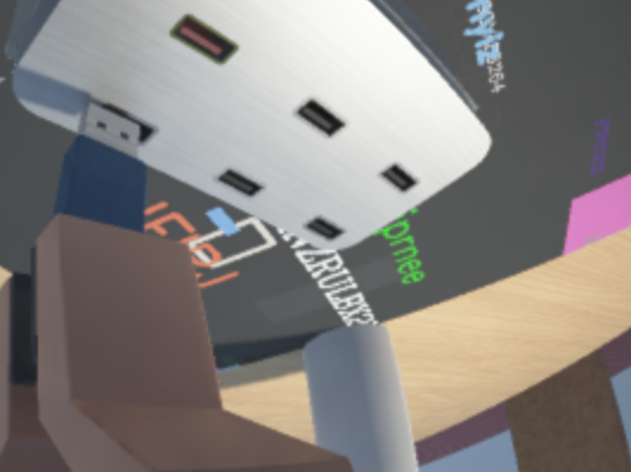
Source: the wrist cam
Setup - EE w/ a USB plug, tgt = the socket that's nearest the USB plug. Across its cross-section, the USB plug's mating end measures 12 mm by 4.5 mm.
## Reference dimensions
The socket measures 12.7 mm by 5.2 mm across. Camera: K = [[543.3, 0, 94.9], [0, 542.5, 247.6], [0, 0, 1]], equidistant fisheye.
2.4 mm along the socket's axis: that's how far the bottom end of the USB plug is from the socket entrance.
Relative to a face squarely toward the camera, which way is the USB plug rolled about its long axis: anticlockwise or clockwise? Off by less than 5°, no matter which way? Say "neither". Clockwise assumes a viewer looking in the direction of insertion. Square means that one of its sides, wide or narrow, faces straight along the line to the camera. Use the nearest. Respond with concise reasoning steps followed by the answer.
Across its leading end, its midline runs from x=84, y=108 to x=134, y=131
Square to the camera, that would run from x=81, y=117 to x=138, y=123
So it's rolled about 24° clockwise
=> Clockwise
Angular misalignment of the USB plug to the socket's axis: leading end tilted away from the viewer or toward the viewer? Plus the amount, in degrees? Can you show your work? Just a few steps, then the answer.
Leading end at x=109, y=120
20 mm back along its center line: x=102, y=188
If it were straight, that would be at x=110, y=192
The difference has a component of 4.5 px toward the viewer
At about 3.49 px/mm, that's 4.5 / 3.49 = 1.3 mm
Its back end leans asin(1.3 / 20) = 4° that way, so its leading end points away from the viewer
=> 4° away
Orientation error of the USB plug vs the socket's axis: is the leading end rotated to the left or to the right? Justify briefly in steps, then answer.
Leading end at x=109, y=120
20 mm back along its center line: x=102, y=188
If it were straight, that would be at x=110, y=192
The difference has a component of 7.3 px to the left
At about 5.41 px/mm, that's 7.3 / 5.41 = 1.3 mm
Its back end leans asin(1.3 / 20) = 4° that way, so its leading end points to the right
=> Right
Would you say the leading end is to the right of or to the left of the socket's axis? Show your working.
Leading end at x=109, y=120, socket at x=125, y=125
Gap along the axis ≈ 2.4 mm
Pushed straight in, it lands at x=109, y=112
Its miss has a component of 15.2 px to the left
Scale that way ≈ 4.64 px/mm
Offset = 15.2 / 4.64 = 3.3 mm
=> Left
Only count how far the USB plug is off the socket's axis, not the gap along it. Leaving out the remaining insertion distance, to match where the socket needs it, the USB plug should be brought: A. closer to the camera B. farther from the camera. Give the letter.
B
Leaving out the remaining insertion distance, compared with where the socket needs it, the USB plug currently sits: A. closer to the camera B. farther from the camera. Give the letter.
A
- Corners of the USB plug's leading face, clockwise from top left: x=89, y=101, x=139, y=125, x=129, y=138, x=79, y=116
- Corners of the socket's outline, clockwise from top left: x=107, y=105, x=155, y=129, x=142, y=143, x=94, y=121
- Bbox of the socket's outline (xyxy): [94, 105, 155, 143]
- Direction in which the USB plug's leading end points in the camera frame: [0.09, -0.79, 0.61]
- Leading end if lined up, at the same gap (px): x=125, y=132
